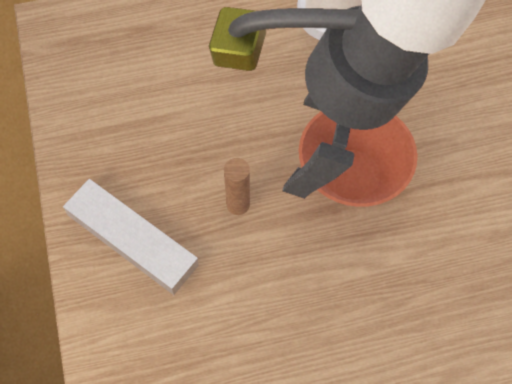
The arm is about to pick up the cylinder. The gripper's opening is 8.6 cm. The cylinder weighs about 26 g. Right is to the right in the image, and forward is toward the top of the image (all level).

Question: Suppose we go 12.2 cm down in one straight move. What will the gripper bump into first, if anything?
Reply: The bowl
